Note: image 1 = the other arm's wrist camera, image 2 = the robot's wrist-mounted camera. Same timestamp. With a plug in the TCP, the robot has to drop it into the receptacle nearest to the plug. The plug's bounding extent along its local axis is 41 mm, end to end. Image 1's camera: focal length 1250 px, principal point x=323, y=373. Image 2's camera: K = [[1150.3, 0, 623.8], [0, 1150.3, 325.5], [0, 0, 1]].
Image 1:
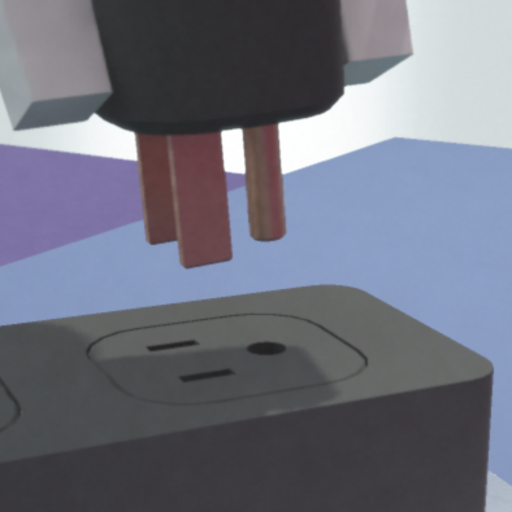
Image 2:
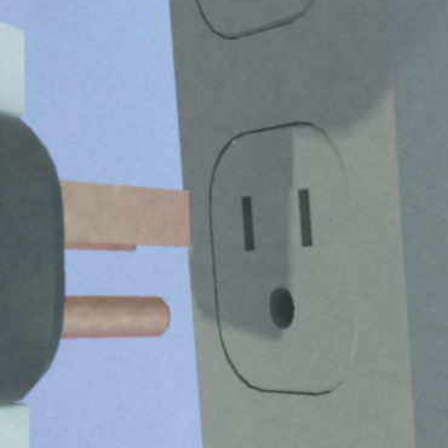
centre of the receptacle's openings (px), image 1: x=226, y=354
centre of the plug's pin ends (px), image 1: x=226, y=245
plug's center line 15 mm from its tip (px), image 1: x=215, y=127
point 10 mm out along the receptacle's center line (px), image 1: x=224, y=281
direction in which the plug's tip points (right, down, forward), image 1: [0.05, 0.93, 0.37]
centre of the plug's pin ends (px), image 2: x=161, y=266
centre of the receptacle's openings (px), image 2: x=278, y=261
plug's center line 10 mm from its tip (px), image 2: x=75, y=263
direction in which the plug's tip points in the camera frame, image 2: [0.64, -0.01, 0.77]
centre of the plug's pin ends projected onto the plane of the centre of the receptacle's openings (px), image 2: x=274, y=261
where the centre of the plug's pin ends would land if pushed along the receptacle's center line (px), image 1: x=228, y=356
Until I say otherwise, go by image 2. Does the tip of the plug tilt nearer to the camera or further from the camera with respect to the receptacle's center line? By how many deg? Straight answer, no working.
0°
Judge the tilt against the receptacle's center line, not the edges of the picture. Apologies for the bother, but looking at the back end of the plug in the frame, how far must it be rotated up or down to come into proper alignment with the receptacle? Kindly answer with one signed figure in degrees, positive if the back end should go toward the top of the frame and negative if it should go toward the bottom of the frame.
-4°
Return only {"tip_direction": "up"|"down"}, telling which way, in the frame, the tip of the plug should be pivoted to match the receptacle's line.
{"tip_direction": "up"}
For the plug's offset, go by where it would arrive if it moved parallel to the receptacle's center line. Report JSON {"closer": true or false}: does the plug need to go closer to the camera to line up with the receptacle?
{"closer": true}
